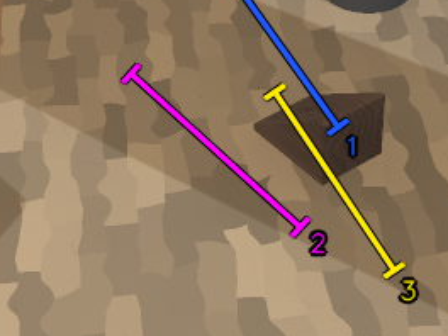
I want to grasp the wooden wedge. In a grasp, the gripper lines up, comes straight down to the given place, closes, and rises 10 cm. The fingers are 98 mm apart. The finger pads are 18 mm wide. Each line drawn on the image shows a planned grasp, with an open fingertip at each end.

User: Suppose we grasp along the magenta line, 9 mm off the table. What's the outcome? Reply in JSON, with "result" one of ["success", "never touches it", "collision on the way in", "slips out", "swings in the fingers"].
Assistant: {"result": "never touches it"}
